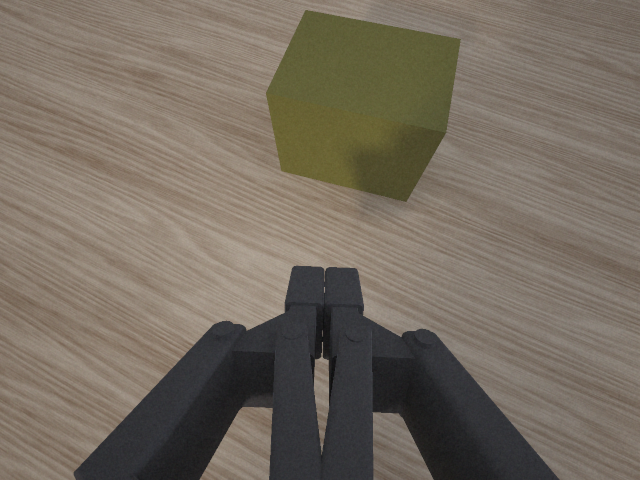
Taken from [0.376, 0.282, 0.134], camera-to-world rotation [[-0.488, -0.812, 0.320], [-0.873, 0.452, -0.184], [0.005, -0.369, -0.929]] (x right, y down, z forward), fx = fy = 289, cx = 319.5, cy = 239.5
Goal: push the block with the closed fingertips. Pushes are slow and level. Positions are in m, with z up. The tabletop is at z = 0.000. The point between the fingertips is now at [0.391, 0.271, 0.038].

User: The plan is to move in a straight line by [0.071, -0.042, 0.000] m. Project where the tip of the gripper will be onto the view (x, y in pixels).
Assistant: [328, 105]

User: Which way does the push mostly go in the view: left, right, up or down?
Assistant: up

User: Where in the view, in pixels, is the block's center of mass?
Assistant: [359, 113]

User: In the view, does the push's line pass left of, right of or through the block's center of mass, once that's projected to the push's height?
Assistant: Left of it

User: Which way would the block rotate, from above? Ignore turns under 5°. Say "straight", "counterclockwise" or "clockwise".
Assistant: clockwise
